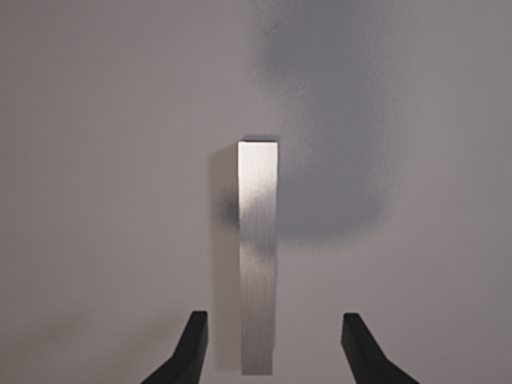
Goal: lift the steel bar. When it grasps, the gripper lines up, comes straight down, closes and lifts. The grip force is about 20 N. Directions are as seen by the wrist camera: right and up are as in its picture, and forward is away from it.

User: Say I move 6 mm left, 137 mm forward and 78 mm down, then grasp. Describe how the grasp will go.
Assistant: It swings in the fingers, since they grip too far from its center of mass.

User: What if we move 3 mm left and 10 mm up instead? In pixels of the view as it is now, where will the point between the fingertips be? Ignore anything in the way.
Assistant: (269, 307)

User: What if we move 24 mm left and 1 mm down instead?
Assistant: (225, 329)

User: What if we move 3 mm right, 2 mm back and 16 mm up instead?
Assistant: (282, 295)

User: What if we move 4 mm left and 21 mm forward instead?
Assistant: (264, 310)

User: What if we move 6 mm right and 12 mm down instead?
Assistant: (287, 352)

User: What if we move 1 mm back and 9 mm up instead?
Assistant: (275, 309)

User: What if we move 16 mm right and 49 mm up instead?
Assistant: (309, 225)

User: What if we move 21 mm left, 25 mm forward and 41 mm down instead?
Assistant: (235, 379)
